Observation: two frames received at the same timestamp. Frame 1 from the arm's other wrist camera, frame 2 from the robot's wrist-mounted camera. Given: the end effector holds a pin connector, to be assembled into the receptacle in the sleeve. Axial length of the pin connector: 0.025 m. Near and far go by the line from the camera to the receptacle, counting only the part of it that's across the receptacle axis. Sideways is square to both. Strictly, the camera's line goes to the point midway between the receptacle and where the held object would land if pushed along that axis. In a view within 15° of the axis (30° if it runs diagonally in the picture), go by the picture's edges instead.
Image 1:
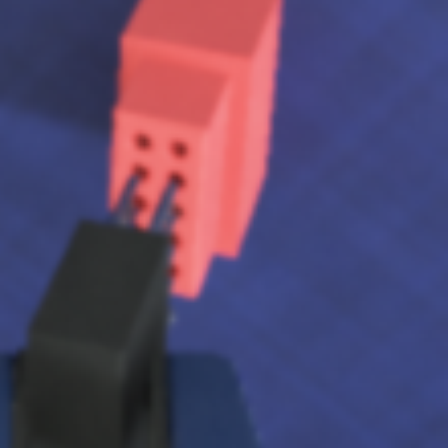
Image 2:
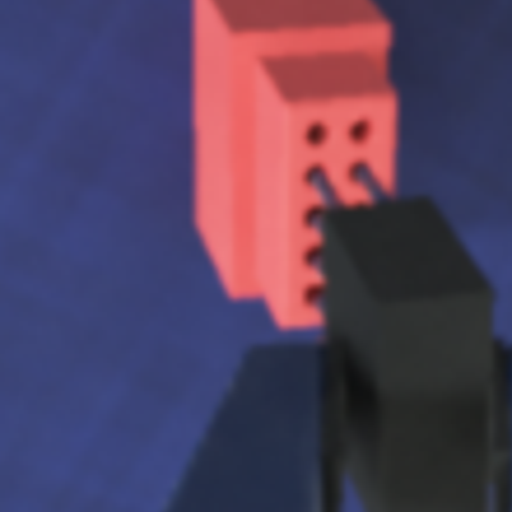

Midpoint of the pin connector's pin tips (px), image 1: x=150, y=247
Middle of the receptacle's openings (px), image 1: x=154, y=207
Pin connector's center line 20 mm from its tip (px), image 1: x=90, y=393
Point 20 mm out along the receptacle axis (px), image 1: x=97, y=344
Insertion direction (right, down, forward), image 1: [0.28, -0.38, 0.88]
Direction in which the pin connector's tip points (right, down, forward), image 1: [0.28, -0.38, 0.88]
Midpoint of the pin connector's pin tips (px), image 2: x=343, y=259
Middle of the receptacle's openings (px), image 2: x=338, y=215
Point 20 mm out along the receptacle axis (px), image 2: x=408, y=332
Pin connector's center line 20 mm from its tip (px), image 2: x=416, y=385
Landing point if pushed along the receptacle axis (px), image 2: x=322, y=223
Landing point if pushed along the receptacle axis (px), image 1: x=168, y=205
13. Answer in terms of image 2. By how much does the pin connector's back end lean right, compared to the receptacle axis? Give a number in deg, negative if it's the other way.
0
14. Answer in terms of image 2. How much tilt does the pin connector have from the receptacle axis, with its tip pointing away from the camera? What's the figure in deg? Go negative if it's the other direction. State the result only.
0
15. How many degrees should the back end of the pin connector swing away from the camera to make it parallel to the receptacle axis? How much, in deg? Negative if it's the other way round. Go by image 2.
0
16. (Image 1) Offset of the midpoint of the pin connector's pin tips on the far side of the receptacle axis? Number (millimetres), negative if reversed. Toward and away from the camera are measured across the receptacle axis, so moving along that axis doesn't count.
-0.9
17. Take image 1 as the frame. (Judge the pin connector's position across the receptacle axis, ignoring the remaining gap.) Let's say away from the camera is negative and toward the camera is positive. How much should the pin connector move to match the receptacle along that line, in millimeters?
-0.9 mm
